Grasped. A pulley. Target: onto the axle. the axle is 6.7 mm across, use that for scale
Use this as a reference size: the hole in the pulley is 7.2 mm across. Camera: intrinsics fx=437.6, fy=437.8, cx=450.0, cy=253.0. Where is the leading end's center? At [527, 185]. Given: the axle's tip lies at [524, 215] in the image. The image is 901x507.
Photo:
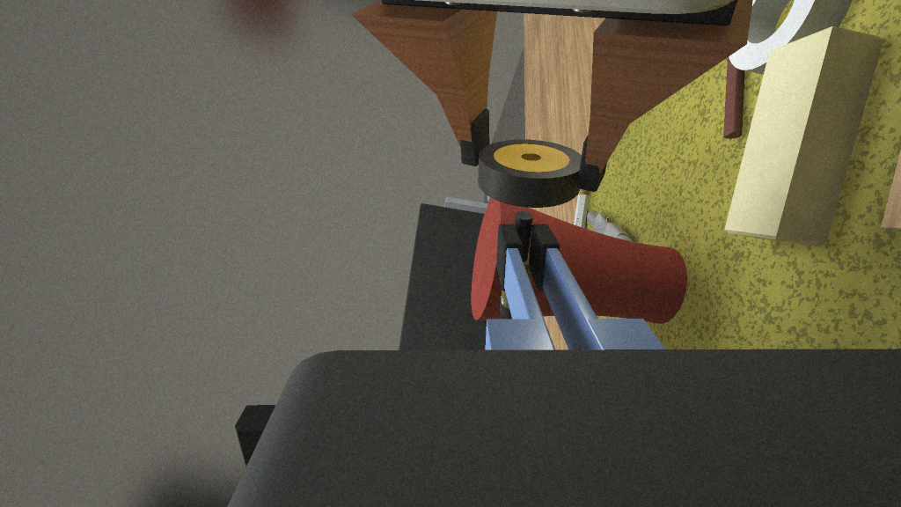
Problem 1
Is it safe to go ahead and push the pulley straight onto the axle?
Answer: Not yet. Move the pulley 2.4 mm towards the camera. Then guide it straight on.
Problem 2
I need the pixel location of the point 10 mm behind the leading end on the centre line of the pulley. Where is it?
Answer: [530, 159]
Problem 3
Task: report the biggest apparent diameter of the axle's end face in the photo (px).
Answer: 18 px
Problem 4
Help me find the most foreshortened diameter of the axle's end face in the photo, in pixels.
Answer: 8 px
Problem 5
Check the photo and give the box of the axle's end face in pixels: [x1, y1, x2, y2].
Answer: [515, 211, 533, 219]
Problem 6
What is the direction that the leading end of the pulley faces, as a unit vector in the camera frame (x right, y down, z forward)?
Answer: [-0.01, 0.83, 0.55]
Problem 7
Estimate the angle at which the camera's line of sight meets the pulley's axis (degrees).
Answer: 66°
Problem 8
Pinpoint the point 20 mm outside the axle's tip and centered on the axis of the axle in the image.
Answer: [530, 166]
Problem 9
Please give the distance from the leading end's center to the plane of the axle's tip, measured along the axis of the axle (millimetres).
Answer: 11.5 mm
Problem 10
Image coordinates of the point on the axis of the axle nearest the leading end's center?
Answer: [527, 188]
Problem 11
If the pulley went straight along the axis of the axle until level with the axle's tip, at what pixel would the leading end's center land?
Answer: [524, 212]
